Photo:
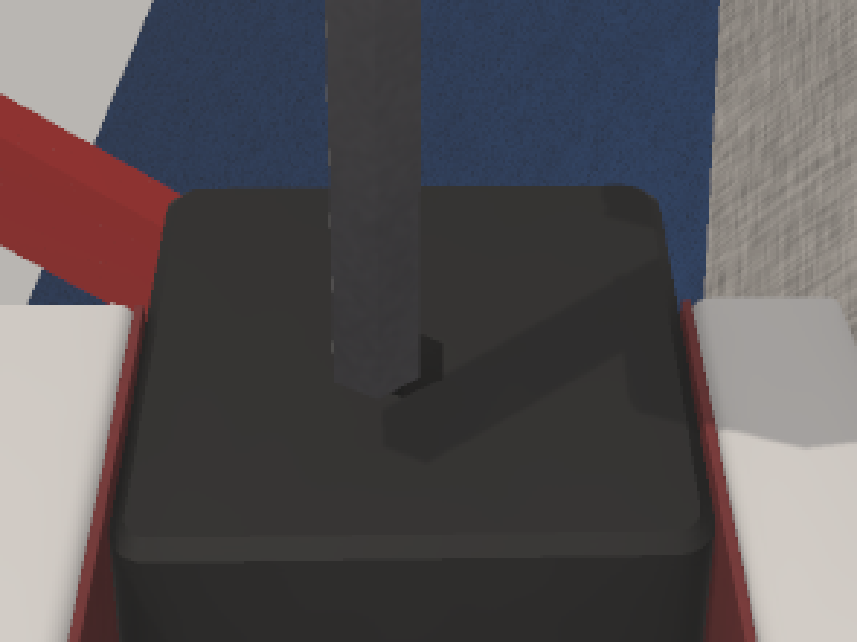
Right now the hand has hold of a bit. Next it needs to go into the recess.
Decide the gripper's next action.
Turn the bit 4° clockwise, as seen from its tail end. Move the bit 0.16 cm right and 0.69 cm away from the camera. Then push it straight in.

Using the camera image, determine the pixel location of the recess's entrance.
[402, 361]

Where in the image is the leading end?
[376, 365]

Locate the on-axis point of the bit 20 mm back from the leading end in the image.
[373, 79]

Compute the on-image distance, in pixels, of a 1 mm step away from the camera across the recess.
12.3

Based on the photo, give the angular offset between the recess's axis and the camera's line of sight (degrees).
44°

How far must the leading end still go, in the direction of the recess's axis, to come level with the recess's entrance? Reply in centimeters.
0.67 cm

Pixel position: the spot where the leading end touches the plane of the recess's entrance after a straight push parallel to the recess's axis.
[376, 451]
